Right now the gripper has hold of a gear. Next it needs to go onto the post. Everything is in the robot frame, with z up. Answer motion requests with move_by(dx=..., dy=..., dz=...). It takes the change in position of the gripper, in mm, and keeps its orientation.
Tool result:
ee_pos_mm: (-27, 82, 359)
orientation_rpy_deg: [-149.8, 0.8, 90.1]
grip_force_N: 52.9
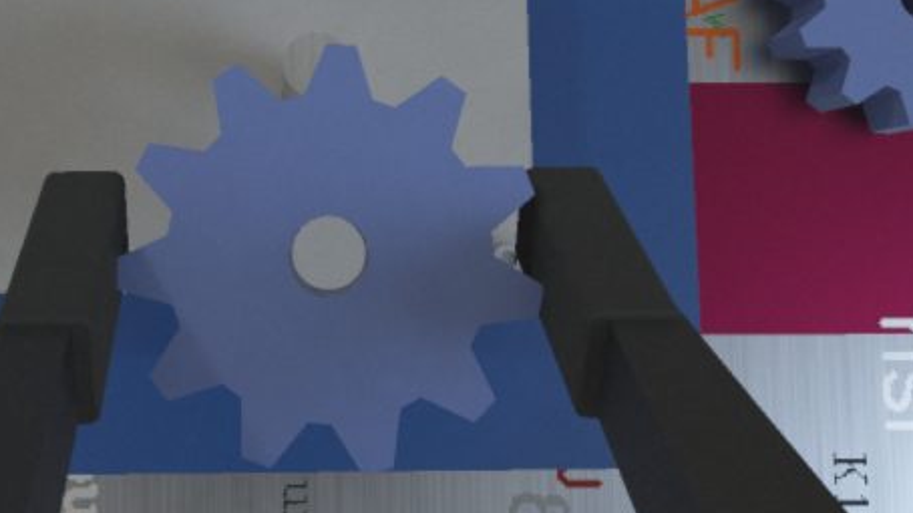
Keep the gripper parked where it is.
move_by(dx=0, dy=0, dz=0)
